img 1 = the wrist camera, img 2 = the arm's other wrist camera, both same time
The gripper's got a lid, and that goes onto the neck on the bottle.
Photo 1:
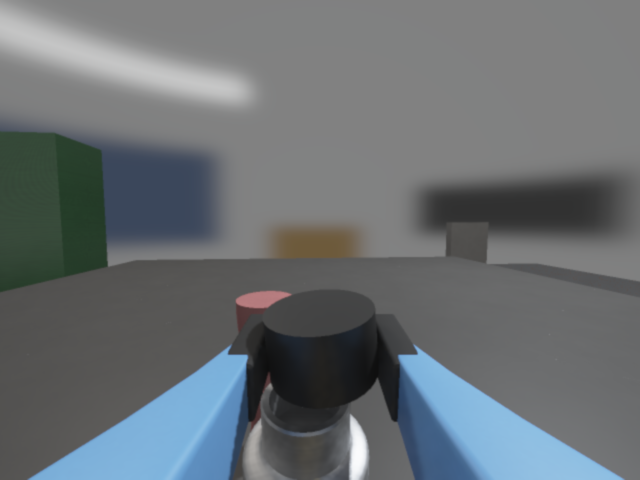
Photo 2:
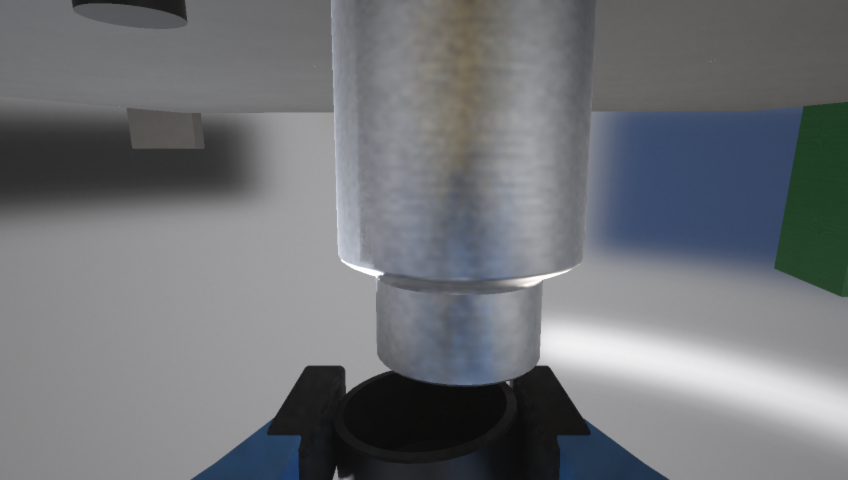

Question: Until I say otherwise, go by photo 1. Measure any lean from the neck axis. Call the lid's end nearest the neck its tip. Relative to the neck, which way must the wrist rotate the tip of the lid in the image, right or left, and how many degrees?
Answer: Left, 5 degrees
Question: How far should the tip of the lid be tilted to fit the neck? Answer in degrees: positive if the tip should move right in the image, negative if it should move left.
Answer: -5°
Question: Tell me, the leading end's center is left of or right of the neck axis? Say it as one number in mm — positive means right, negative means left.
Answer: 4.4
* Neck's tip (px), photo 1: [306, 395]
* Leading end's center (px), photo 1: [324, 367]
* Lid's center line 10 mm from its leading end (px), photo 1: [320, 328]
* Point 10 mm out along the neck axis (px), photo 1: [305, 357]
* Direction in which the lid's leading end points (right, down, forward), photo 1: [0.09, 0.99, 0.15]
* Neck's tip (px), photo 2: [457, 350]
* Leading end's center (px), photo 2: [424, 402]
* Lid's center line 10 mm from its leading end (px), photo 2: [430, 468]
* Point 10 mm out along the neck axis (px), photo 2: [456, 419]
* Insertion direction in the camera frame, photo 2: [0.00, -0.99, -0.15]
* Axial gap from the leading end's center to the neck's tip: 7.4 mm
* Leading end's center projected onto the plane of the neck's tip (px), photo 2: [424, 350]
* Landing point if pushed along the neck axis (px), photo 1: [324, 395]
